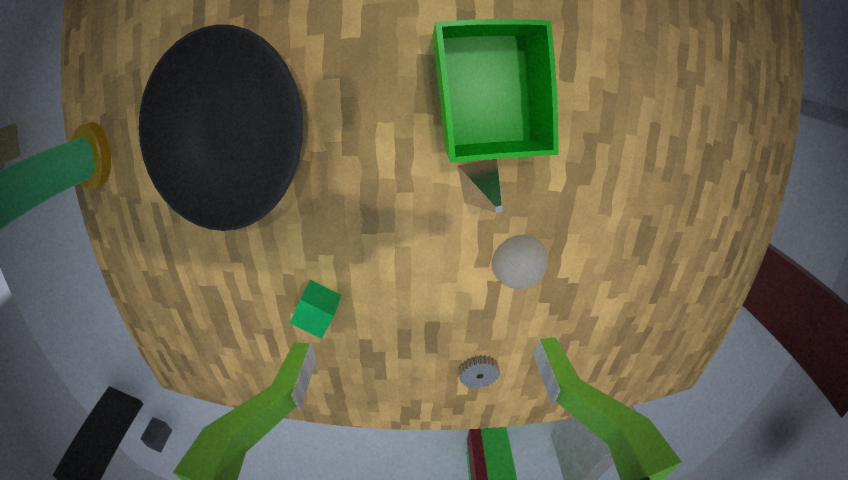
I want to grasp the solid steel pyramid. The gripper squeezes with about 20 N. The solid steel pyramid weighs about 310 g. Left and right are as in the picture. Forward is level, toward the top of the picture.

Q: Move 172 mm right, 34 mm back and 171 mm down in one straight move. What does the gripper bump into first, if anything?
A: Nothing

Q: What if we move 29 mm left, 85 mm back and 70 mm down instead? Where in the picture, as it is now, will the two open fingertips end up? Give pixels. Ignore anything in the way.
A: (323, 362) and (447, 364)

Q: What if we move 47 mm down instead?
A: (336, 290) and (511, 287)

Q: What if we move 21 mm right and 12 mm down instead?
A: (366, 334) and (569, 325)

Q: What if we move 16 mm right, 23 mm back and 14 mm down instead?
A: (362, 365) and (548, 357)
